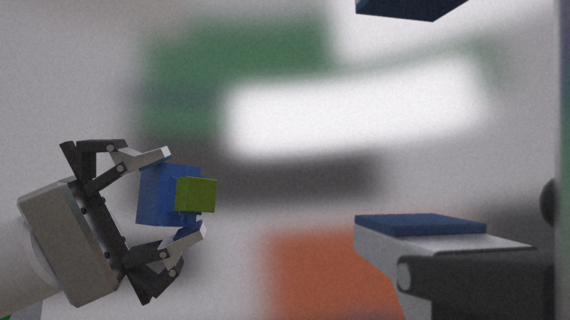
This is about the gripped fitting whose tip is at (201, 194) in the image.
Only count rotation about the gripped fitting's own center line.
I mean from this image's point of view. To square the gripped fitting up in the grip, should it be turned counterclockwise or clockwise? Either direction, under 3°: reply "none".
counterclockwise
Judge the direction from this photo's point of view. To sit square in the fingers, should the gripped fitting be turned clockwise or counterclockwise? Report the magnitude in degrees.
counterclockwise, 31.0°
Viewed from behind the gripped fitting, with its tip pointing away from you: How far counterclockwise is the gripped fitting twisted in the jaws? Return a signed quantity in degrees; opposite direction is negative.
31.0
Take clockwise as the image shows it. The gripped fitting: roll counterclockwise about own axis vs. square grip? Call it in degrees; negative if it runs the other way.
-31.0
